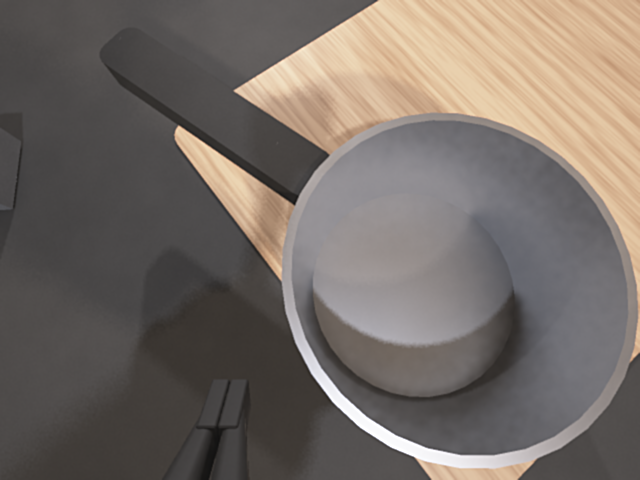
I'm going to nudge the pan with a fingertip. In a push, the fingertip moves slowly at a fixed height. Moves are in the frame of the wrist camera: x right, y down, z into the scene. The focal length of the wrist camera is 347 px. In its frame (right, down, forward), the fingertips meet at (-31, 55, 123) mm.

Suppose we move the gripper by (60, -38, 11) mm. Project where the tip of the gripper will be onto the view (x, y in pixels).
(394, 284)

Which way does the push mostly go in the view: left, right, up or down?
right

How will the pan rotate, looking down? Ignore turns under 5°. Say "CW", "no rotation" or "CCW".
no rotation
